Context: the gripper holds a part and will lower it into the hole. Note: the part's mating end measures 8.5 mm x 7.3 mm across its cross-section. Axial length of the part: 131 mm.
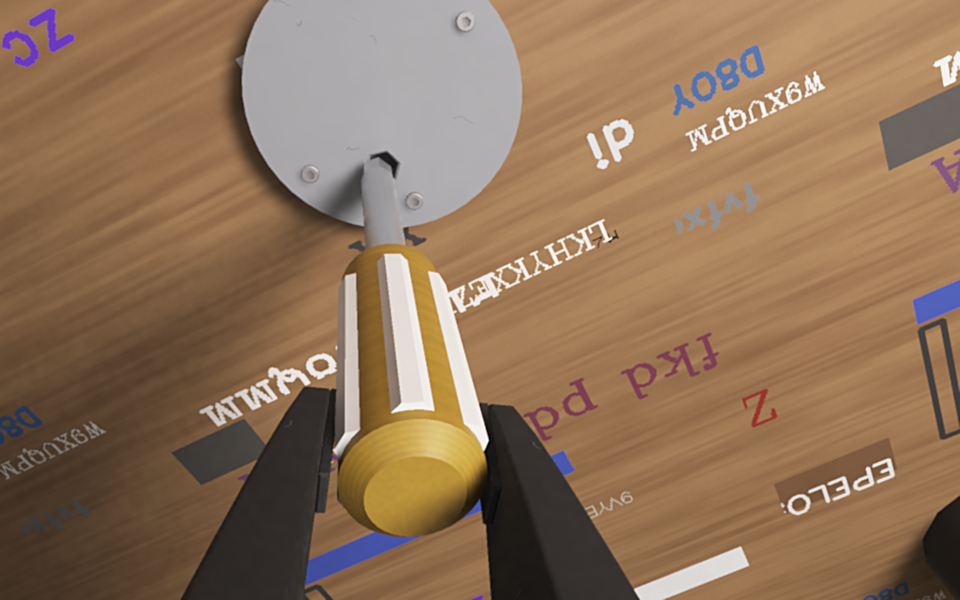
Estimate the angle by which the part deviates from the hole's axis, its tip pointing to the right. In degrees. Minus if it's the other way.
-4
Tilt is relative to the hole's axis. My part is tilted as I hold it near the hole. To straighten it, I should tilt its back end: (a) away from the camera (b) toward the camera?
a
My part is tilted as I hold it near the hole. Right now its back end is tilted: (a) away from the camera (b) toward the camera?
b
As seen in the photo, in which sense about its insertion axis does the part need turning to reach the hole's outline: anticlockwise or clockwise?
clockwise
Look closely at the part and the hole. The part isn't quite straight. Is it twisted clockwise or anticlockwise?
anticlockwise
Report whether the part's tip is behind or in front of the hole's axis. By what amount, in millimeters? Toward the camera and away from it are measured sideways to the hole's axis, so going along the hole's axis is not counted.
0.4 mm behind
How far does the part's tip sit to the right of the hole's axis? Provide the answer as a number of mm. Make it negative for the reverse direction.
-1.5
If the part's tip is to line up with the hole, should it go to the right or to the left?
Right
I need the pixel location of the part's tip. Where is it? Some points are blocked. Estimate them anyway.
(376,171)
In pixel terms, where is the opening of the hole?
(382,167)
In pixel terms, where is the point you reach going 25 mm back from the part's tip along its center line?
(380,201)
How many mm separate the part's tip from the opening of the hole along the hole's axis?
2.5 mm
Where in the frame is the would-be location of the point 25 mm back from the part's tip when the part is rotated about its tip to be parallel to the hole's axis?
(373,204)
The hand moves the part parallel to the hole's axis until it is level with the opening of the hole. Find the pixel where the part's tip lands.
(376,168)
